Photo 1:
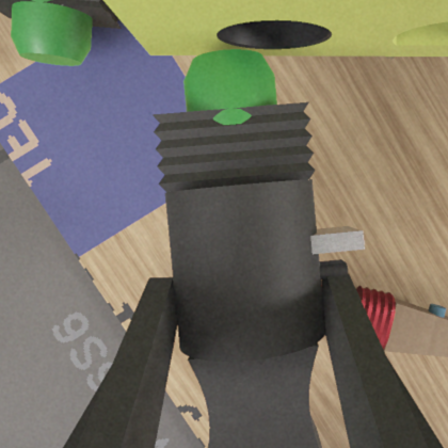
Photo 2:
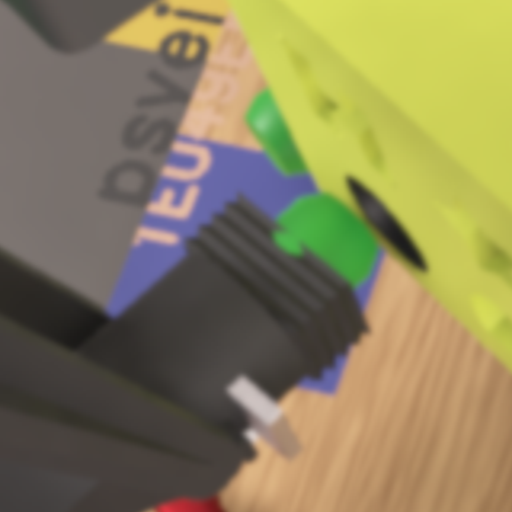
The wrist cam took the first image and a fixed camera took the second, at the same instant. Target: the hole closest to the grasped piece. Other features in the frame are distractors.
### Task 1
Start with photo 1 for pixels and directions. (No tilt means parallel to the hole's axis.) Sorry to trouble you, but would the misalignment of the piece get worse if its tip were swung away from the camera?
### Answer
Yes

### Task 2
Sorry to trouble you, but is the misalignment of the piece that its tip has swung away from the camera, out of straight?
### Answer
Yes

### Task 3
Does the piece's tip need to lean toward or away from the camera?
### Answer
It needs to lean toward the camera.

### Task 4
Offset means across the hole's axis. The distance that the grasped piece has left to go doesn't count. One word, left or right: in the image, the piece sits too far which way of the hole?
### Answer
left

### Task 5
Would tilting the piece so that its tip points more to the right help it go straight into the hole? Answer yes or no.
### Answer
yes

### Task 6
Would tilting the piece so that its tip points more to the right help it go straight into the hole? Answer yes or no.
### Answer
yes

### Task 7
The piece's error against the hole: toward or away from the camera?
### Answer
Away
